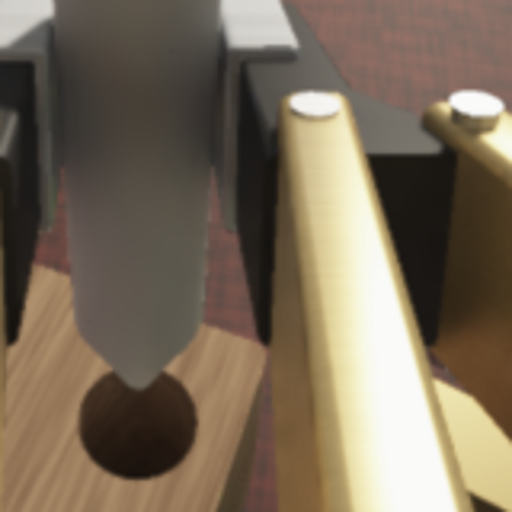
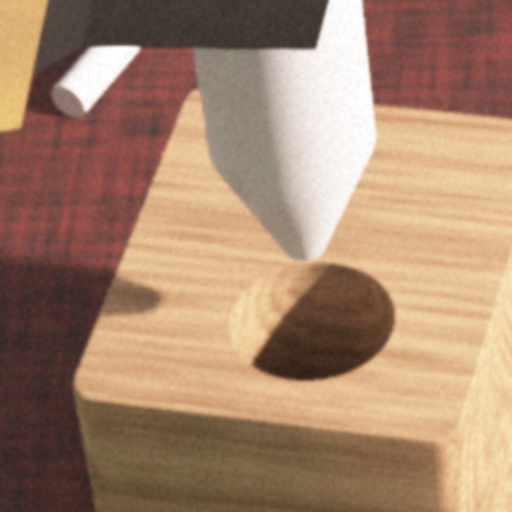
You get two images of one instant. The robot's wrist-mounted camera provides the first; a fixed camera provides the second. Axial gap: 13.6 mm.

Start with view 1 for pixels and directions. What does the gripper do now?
It's lined up and straight, so slide it straight in.
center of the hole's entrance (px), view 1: (137, 419)
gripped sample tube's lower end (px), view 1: (138, 374)
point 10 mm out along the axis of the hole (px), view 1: (137, 387)
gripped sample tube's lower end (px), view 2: (304, 246)
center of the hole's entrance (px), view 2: (312, 320)
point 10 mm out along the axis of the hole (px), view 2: (305, 265)
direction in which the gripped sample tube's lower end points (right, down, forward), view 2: [0.07, 0.72, 0.69]
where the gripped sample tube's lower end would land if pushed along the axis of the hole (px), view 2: (314, 322)
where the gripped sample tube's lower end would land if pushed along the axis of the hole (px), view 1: (139, 418)
